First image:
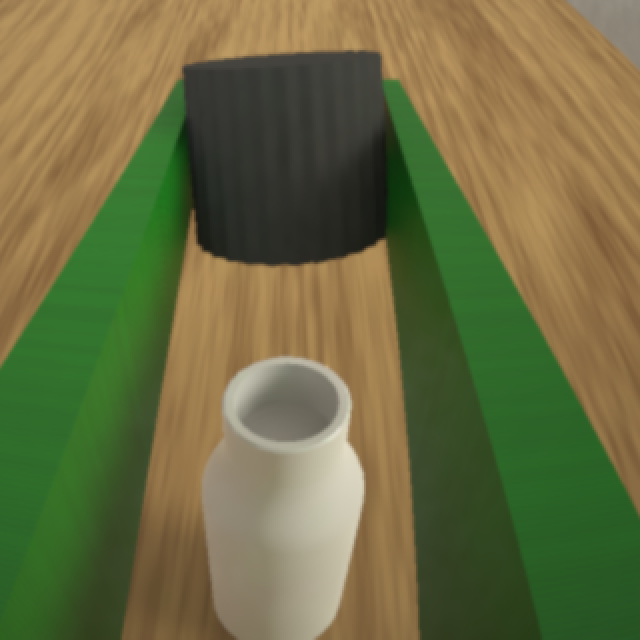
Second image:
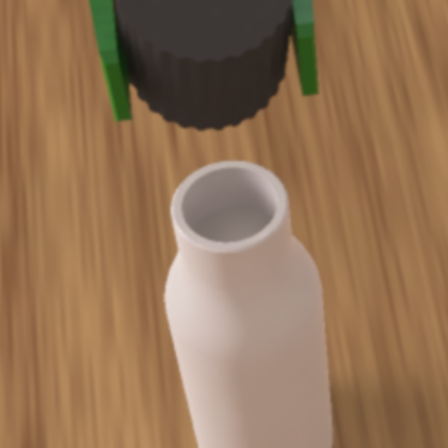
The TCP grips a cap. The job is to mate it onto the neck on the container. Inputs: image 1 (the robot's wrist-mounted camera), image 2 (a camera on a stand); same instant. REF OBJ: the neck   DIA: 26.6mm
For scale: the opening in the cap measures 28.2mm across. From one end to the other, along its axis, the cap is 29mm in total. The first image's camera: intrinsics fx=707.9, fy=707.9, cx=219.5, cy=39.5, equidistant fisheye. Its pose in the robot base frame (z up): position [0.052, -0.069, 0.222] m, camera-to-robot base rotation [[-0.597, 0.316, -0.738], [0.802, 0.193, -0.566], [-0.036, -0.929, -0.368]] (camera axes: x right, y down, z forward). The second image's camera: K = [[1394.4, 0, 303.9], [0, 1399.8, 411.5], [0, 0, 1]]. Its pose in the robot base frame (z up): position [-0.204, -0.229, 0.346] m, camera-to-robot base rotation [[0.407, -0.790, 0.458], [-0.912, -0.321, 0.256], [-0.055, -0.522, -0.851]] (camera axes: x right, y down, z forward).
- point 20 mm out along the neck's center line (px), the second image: (220, 143)
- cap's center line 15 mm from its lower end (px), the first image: (287, 145)
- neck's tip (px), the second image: (229, 204)
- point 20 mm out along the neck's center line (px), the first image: (289, 335)
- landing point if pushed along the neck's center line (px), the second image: (229, 203)
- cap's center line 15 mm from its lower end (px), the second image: (205, 17)
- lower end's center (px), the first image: (292, 232)
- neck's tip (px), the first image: (286, 401)
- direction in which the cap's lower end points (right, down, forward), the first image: [0.07, 1.00, 0.03]
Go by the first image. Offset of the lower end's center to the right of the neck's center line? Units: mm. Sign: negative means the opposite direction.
+0.1
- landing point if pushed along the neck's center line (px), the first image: (286, 401)
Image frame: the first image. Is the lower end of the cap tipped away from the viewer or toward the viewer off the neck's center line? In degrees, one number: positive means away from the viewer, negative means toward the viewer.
-19.5
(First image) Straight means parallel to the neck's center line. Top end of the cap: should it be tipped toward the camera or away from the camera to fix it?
toward
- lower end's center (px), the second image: (206, 55)
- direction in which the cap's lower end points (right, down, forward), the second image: [-0.06, 0.22, 0.97]
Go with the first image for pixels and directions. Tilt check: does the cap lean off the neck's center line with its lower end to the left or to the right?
right
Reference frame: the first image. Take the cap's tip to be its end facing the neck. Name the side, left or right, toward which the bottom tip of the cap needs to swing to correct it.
left
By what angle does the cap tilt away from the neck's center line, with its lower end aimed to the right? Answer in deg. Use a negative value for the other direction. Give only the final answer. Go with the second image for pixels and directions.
-3.6
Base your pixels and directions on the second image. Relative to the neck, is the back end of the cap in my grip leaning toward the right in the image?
Yes
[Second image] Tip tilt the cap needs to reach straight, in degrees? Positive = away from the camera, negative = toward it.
-19.6°
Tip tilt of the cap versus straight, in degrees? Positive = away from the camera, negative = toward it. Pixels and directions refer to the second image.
+19.6°
